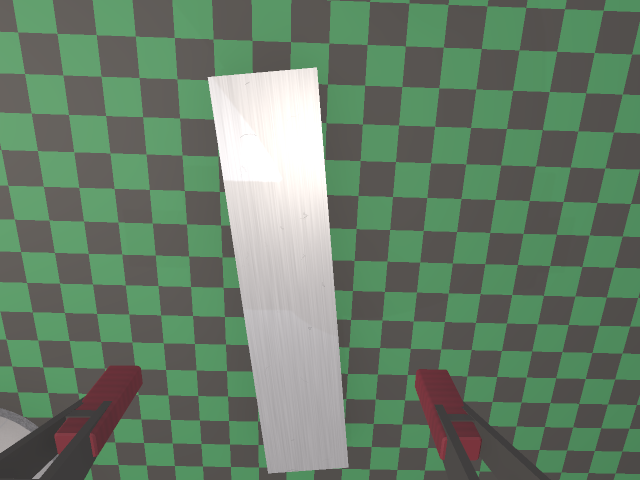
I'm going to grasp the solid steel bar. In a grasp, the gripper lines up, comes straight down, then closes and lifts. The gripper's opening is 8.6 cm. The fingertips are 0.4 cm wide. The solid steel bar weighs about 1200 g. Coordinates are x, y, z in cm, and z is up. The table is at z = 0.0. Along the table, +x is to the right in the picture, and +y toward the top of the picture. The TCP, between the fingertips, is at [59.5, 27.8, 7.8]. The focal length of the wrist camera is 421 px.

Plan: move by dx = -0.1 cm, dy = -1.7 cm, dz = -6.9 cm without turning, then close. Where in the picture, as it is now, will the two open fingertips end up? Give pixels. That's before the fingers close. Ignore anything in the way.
[200, 318] and [378, 320]

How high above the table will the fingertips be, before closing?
0.9 cm

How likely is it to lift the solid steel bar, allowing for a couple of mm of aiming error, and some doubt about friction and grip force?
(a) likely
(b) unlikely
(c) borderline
c

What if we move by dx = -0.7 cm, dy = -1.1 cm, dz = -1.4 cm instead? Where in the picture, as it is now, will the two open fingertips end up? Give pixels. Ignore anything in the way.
[141, 377] and [383, 380]

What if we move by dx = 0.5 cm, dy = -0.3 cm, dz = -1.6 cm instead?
[176, 355] and [419, 358]
